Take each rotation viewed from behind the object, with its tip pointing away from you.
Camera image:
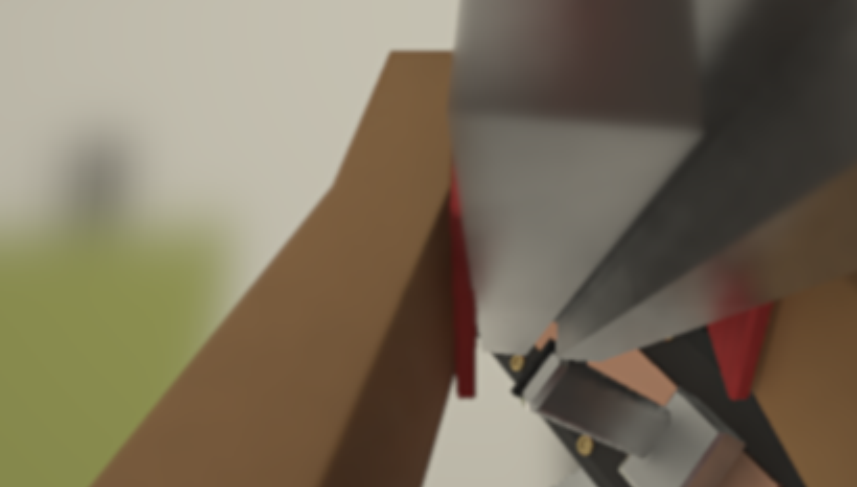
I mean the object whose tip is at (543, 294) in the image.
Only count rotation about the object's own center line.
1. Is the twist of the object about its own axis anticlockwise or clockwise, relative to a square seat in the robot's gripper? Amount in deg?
Clockwise, 5°
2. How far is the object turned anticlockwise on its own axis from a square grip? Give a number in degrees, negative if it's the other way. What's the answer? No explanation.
-5
